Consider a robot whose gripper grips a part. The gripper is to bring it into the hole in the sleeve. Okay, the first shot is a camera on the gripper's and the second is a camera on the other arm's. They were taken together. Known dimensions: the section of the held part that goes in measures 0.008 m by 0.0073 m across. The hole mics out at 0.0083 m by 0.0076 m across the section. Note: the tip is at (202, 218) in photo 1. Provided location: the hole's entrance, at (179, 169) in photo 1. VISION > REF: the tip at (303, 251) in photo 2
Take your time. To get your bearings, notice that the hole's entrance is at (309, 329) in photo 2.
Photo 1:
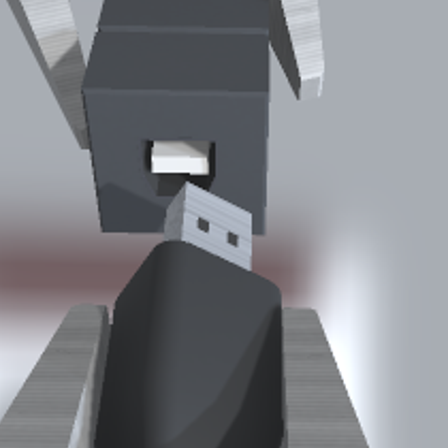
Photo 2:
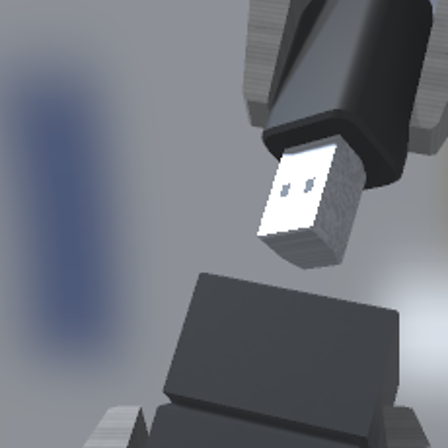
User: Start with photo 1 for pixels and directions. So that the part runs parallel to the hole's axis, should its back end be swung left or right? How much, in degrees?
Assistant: 0°

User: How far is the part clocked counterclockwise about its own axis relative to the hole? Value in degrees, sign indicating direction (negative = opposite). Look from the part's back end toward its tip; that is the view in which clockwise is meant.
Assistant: -32

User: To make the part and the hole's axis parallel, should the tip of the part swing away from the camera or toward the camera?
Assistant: away

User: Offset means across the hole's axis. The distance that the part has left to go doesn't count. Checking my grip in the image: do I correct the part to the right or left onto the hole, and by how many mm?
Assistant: Left, 3 mm

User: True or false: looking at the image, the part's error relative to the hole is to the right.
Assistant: True

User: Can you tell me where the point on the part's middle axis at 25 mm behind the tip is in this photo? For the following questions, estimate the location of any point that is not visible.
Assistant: (190, 399)

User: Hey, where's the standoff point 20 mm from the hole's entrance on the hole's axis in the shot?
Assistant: (166, 286)

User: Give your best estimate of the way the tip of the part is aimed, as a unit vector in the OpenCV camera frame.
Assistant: [0.01, -0.78, 0.63]

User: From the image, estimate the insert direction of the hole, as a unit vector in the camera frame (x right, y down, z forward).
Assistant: [0.01, -0.75, 0.66]

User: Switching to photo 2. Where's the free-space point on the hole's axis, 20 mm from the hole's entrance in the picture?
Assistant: (354, 168)

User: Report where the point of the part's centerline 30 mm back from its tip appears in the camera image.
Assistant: (367, 34)

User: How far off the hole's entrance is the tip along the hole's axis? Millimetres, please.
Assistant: 9 mm

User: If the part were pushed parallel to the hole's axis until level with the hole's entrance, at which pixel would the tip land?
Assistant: (282, 323)

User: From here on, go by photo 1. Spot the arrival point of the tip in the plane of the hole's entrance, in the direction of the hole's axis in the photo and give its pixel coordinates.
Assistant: (206, 170)
